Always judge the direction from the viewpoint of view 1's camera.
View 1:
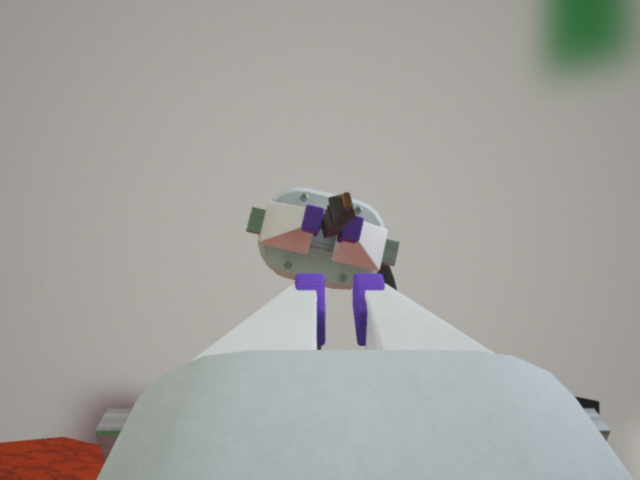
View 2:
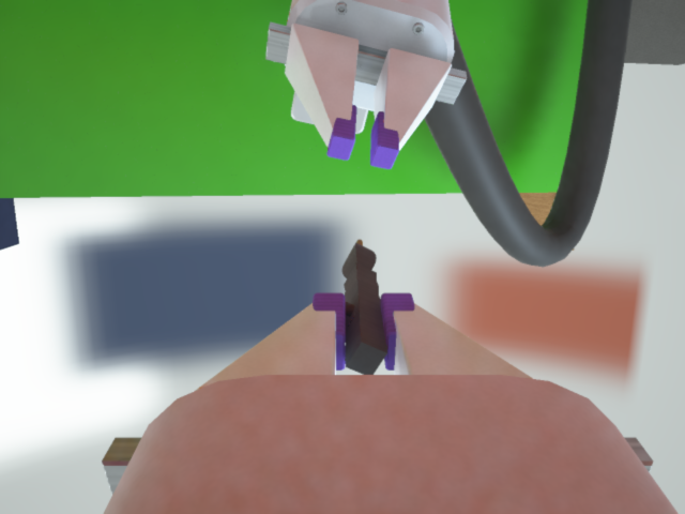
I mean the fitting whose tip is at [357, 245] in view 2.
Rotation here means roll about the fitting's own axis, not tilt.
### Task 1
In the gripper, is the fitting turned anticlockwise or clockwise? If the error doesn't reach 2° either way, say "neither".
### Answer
anticlockwise
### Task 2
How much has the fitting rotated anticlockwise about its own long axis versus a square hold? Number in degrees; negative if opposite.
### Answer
27.0
